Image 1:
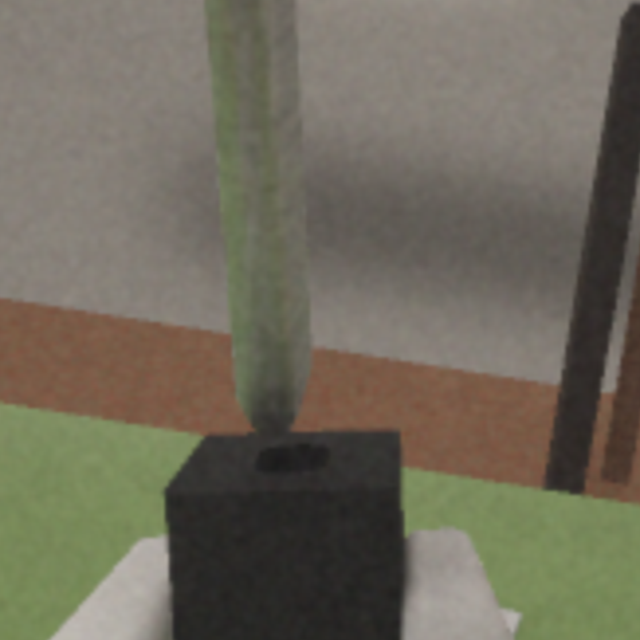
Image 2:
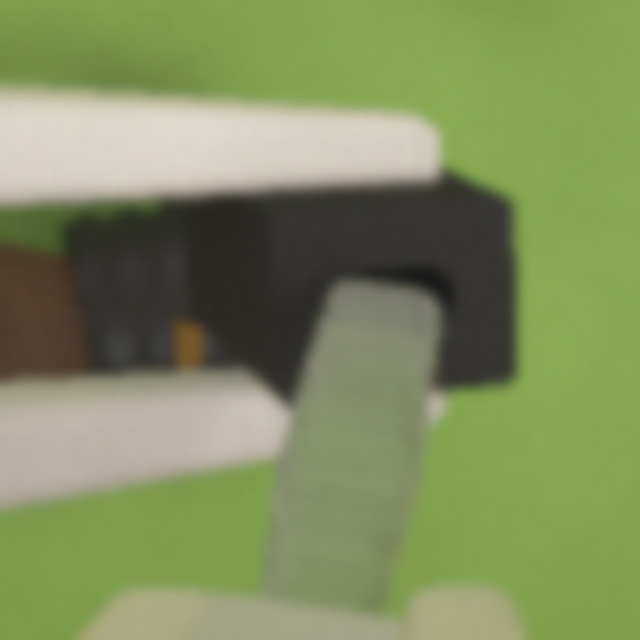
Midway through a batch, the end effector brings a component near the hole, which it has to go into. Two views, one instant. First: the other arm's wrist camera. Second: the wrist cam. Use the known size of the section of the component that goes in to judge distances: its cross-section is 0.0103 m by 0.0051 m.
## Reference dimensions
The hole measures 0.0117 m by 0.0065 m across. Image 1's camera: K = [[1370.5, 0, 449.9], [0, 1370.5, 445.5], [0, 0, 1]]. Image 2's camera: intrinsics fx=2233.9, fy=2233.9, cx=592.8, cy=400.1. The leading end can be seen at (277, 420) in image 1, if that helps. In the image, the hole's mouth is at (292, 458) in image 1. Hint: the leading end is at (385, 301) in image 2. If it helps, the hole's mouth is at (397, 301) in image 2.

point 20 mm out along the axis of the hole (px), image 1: (282, 228)
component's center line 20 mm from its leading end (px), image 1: (263, 199)
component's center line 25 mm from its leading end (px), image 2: (369, 375)
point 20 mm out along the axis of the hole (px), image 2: (466, 347)
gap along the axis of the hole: 3.9 mm
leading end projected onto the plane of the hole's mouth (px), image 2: (372, 293)
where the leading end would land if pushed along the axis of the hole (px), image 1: (279, 464)

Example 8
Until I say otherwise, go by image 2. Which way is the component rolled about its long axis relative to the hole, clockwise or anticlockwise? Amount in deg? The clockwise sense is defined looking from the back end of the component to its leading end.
10° clockwise

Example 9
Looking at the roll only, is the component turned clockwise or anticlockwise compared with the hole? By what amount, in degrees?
10° clockwise

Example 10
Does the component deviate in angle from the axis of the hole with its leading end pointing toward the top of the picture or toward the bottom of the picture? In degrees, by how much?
1° up

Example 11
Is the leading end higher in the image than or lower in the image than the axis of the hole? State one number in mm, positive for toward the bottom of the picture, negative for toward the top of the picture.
-0.9
